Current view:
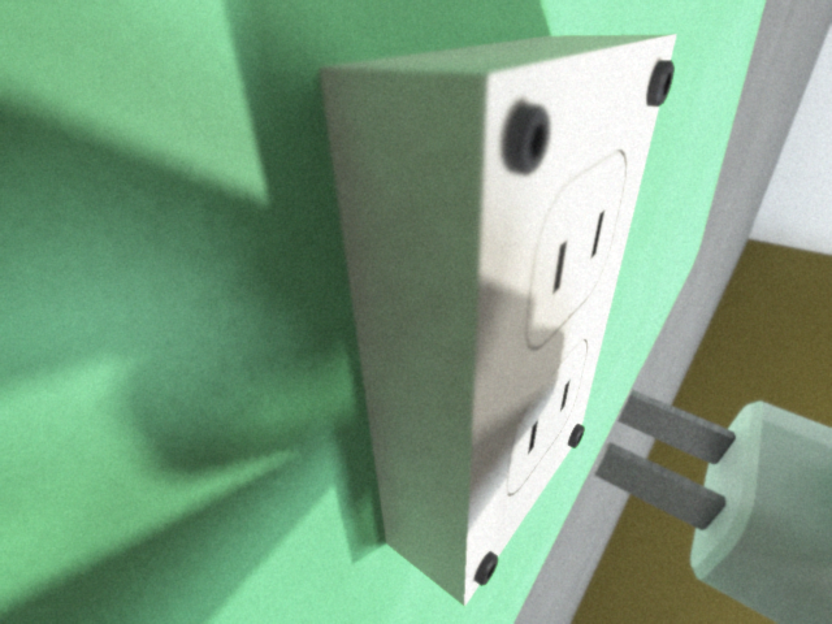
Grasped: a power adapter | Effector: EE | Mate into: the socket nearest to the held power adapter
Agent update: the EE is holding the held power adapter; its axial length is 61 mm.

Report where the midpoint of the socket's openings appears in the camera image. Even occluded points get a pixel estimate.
(549, 415)
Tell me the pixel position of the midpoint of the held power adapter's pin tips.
(611, 429)
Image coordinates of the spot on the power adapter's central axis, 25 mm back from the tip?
(804, 518)
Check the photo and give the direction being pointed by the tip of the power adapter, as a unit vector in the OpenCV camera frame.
[-0.83, -0.37, 0.42]
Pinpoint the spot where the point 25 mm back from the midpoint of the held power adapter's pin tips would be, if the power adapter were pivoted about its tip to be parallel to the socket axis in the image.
(813, 521)
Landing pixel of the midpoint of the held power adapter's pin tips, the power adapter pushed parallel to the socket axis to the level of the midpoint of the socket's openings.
(547, 400)
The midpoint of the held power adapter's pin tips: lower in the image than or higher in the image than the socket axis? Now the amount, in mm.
Higher, 2.3 mm
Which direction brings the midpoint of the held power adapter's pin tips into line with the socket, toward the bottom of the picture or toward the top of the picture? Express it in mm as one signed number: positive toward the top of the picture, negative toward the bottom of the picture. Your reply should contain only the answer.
-2.3
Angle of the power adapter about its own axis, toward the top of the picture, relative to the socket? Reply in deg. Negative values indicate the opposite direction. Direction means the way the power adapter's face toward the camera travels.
0
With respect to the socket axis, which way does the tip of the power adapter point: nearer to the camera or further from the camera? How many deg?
Nearer, 8°
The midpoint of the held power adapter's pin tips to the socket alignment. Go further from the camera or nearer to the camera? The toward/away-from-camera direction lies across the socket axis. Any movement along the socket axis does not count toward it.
Further
